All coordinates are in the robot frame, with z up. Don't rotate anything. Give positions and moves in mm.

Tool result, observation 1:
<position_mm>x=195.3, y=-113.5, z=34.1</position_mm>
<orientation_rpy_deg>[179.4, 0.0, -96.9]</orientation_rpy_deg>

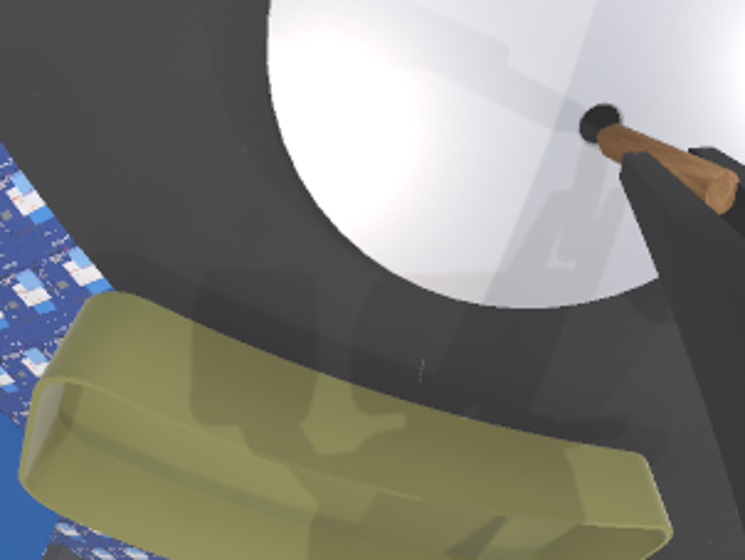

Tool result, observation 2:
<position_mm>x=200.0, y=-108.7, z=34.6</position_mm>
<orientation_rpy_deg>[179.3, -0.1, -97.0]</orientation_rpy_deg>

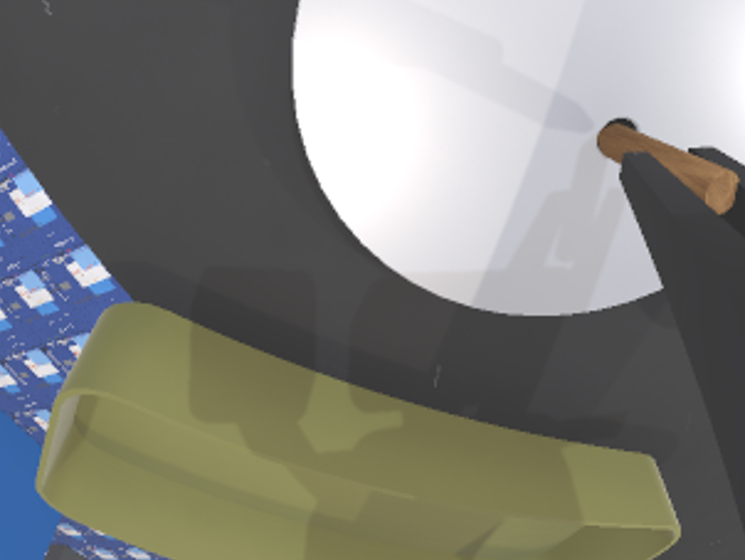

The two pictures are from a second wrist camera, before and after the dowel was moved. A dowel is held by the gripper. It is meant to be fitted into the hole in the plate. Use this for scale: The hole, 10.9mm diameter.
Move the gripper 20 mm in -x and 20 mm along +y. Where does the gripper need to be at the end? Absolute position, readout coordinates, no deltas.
x=180.0, y=-88.7, z=34.6
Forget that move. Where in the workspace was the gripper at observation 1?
x=195.3, y=-113.5, z=34.1
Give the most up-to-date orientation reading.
[179.3, -0.1, -97.0]
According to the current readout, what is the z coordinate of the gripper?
34.6
